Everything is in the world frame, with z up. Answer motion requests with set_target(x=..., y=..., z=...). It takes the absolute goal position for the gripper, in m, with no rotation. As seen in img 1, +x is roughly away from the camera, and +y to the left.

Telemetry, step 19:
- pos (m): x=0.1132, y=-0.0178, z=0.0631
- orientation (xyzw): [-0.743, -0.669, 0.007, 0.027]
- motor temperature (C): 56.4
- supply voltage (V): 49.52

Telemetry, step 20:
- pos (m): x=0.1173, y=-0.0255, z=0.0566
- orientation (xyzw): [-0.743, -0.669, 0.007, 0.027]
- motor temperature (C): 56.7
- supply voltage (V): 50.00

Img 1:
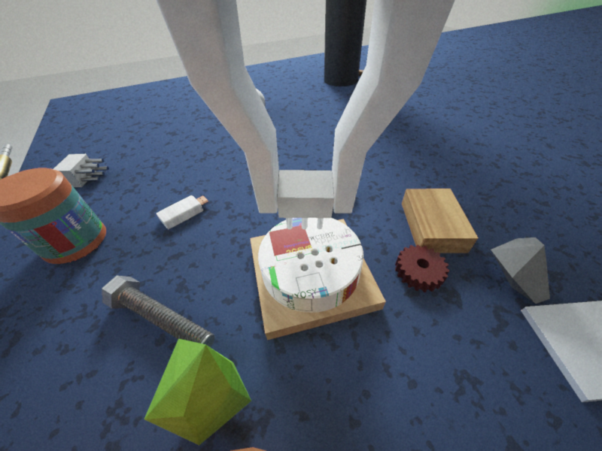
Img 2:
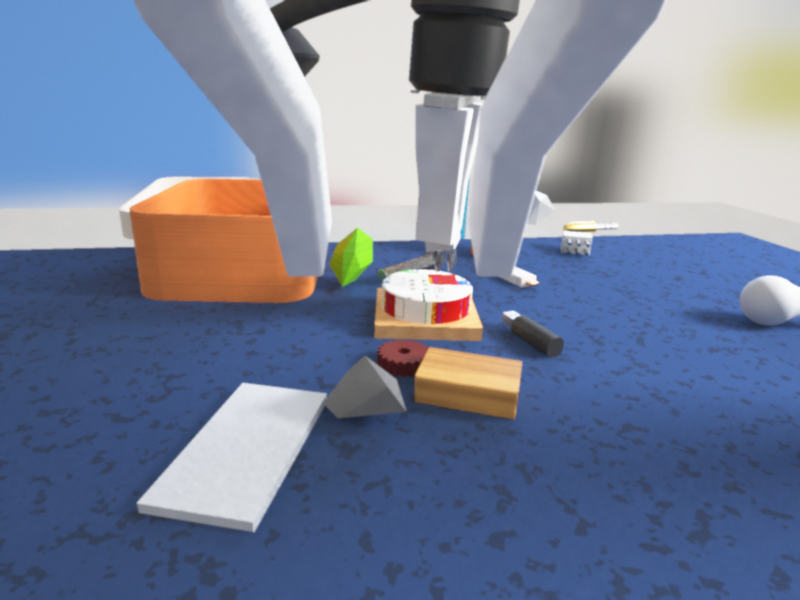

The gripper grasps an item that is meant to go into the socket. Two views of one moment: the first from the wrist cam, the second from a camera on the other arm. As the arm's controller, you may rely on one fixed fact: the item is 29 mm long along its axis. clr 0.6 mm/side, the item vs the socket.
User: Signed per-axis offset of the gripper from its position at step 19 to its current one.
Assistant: x=0.0041, y=-0.0077, z=-0.0065
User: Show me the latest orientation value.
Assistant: [-0.743, -0.669, 0.007, 0.027]
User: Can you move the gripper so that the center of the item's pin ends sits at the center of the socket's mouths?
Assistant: set_target(x=0.1004, y=-0.0301, z=0.0449)
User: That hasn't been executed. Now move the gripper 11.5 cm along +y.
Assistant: set_target(x=0.1173, y=0.0895, z=0.0566)
